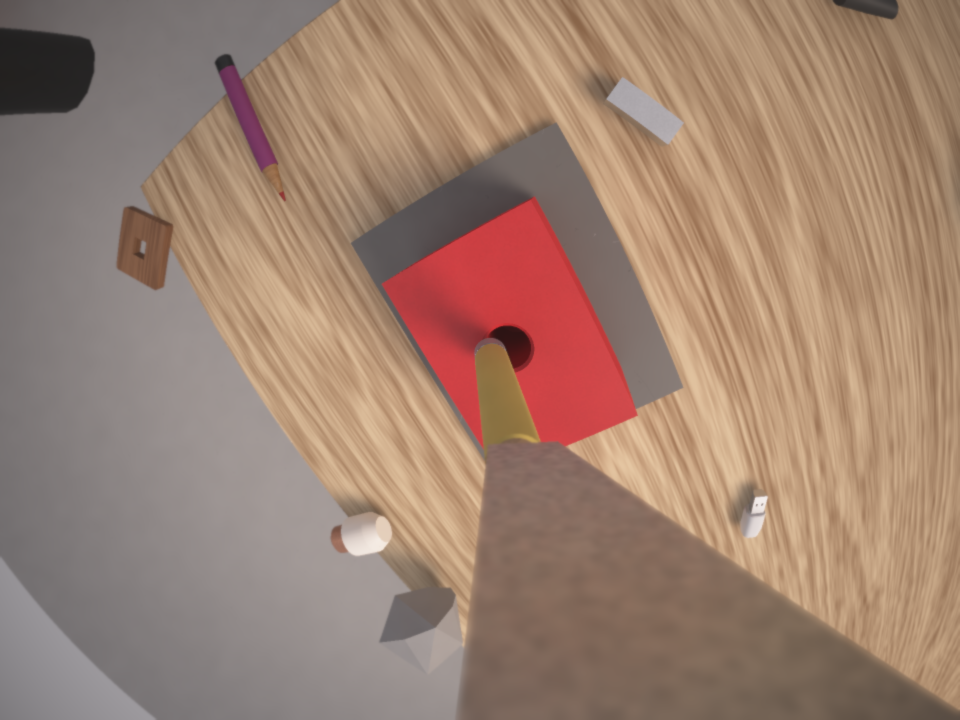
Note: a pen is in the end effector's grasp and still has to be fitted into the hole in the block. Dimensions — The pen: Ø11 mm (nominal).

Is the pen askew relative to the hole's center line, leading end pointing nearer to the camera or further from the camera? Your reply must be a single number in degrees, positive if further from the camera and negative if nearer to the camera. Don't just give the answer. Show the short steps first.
Leading end at (489, 352)
50 mm back along its center line: (501, 401)
If it were straight, that would be at (465, 423)
The difference has a component of 28.6 px nearer to the camera
At about 3.56 px/mm, that's 28.6 / 3.56 = 8.0 mm
Its tail end leans asin(8.0 / 50) = 9° that way, so its leading end points further from the camera
Answer: +9

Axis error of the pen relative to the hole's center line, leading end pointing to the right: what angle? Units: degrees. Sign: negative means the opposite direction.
-8

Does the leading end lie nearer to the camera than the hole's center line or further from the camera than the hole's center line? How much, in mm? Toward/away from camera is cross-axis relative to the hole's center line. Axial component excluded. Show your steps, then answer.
Leading end at (489, 352), hole at (507, 348)
Gap along the axis ≈ 3.8 mm
Pushed straight in, it lands at (491, 349)
Its miss has a component of 5.0 px further from the camera
Scale that way ≈ 2.66 px/mm
Offset = 5.0 / 2.66 = 1.9 mm
Answer: 1.9 mm further
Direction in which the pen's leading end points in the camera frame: [-0.03, -0.26, 0.97]
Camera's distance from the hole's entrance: 16.6 cm
